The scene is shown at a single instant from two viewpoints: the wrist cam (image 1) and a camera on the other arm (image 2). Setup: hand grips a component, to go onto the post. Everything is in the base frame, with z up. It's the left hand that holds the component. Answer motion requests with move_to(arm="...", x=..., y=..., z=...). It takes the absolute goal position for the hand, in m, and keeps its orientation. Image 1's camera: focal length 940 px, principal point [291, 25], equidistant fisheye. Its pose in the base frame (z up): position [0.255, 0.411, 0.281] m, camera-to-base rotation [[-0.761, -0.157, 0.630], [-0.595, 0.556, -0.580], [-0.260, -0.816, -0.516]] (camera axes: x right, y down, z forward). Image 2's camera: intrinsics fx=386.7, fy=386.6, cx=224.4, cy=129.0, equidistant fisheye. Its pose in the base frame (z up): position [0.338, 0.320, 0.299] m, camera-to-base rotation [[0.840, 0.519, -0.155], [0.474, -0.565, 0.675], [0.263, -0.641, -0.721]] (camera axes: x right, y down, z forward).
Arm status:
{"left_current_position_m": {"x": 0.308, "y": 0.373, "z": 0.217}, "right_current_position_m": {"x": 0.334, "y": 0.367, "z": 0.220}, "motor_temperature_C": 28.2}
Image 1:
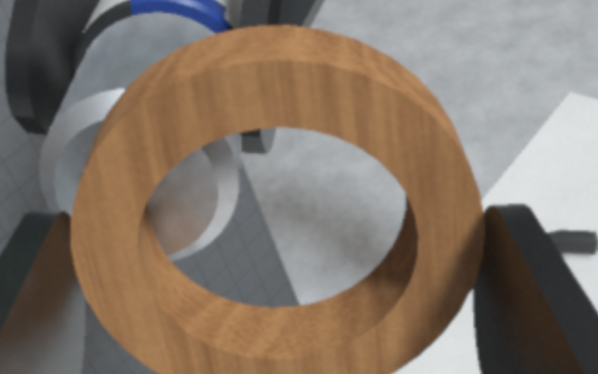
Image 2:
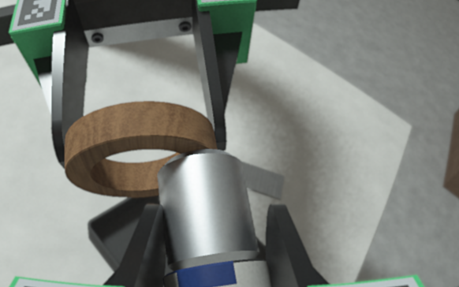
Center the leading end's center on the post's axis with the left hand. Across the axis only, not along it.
move_to(arm="left", x=0.319, y=0.381, z=0.222)
